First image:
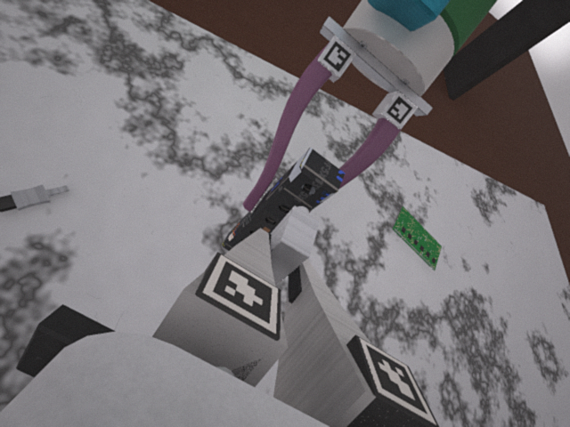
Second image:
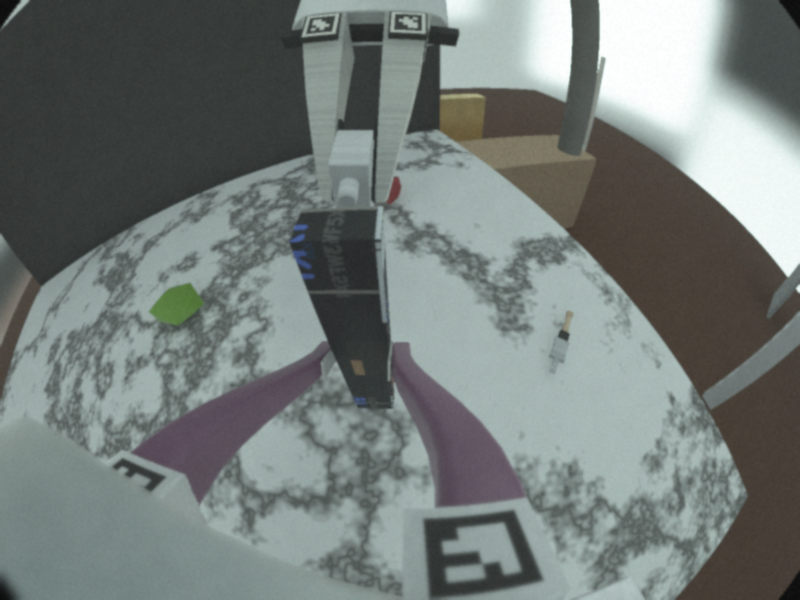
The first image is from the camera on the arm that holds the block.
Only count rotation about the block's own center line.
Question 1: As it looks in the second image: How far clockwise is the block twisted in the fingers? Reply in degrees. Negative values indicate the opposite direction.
1

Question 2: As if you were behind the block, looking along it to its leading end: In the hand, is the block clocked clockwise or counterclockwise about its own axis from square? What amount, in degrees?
Counterclockwise, 1°

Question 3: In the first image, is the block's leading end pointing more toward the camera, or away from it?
Away
